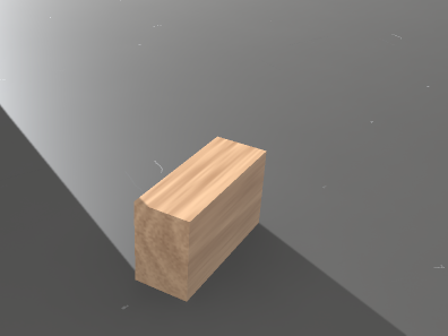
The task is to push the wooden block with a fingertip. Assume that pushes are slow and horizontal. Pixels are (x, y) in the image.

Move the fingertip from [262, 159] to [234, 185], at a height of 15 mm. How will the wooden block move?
It slides along with almost no turn.
